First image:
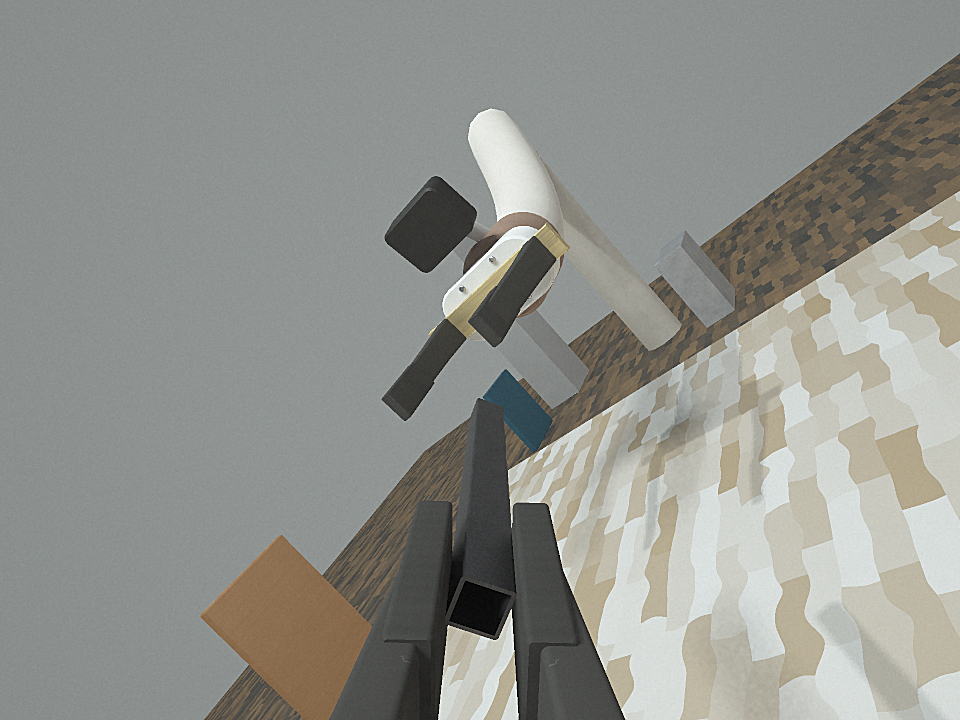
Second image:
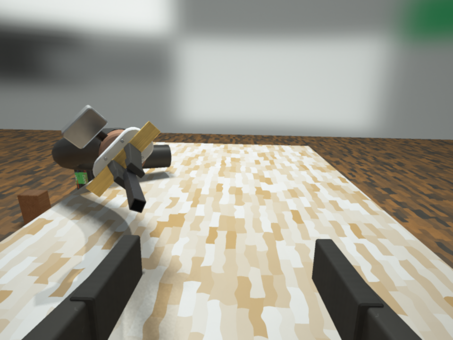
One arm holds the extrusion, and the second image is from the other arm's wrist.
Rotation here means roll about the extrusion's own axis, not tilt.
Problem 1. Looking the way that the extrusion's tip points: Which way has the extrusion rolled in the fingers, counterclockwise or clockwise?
clockwise
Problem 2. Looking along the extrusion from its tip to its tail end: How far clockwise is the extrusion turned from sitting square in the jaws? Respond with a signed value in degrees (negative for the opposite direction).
-19
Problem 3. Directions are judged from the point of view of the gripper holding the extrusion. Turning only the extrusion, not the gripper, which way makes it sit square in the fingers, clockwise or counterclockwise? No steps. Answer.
counterclockwise
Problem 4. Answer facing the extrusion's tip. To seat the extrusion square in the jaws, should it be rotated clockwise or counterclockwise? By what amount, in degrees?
19° clockwise
